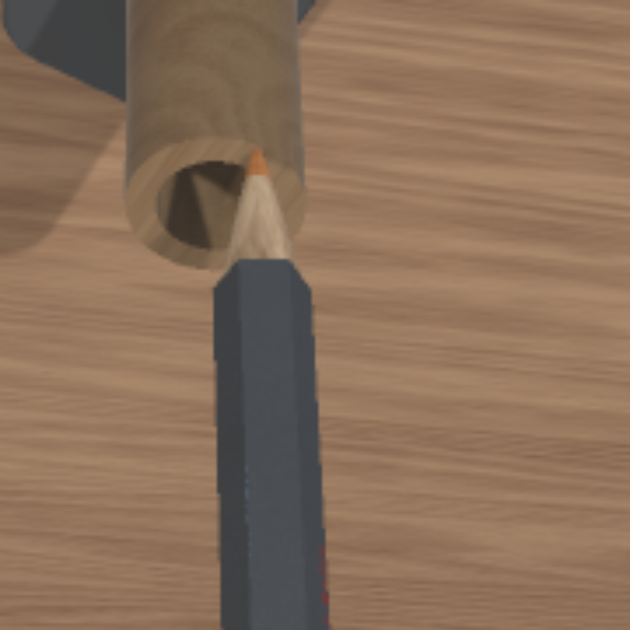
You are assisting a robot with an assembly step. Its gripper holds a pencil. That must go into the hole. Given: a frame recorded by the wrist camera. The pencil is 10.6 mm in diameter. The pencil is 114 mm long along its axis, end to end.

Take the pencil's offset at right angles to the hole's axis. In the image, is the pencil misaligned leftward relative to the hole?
No

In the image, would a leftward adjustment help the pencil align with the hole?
Yes

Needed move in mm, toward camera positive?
-8 mm

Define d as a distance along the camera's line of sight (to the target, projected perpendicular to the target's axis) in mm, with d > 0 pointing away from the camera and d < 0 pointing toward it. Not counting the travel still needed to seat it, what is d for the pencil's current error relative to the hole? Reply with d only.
-8
